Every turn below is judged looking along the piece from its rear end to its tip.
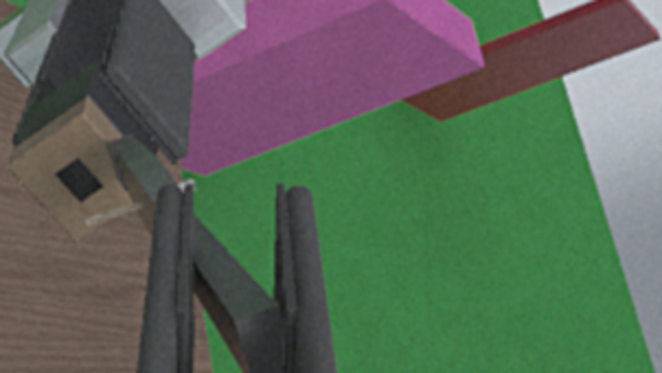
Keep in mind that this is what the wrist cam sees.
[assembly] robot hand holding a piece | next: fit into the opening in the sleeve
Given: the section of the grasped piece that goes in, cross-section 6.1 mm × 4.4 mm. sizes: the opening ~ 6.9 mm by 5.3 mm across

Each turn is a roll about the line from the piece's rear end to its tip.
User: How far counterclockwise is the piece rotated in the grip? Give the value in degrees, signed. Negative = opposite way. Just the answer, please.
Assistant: 15
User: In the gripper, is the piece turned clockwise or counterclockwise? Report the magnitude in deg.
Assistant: 15° counterclockwise
